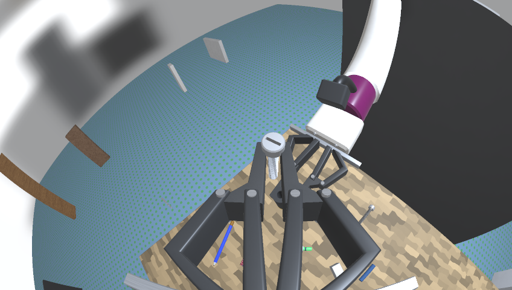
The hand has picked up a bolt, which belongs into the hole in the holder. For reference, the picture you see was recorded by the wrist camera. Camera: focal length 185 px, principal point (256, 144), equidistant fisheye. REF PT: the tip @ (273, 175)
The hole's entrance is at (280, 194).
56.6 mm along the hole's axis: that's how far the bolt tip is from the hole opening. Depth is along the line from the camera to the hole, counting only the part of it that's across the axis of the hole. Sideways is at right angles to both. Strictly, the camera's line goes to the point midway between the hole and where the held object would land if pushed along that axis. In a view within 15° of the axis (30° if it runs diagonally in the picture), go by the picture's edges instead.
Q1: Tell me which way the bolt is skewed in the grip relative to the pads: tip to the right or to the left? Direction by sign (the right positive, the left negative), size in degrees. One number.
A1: 0.0
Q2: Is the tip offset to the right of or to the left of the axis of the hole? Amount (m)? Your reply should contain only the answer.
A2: Right, 0.0013 m
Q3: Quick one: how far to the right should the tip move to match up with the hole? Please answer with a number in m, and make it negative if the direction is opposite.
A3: -0.0013
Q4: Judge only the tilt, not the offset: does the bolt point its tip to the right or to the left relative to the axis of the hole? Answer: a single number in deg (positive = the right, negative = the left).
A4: -9.1
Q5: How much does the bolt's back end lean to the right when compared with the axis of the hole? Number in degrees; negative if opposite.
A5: 9.1
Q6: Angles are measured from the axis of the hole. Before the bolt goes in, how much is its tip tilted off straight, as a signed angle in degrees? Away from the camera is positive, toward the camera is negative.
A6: +4.4°
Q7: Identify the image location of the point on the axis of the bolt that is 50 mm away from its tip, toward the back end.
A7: (273, 146)
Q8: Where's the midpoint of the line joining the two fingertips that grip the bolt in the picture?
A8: (273, 151)
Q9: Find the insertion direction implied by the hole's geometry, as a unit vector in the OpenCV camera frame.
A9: [0.25, 0.53, 0.81]
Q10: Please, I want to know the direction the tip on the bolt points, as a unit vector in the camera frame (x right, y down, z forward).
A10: [0.08, 0.53, 0.85]
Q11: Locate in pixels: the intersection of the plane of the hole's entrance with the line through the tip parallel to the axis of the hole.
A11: (281, 194)
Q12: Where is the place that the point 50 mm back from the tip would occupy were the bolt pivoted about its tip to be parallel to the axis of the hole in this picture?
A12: (259, 146)
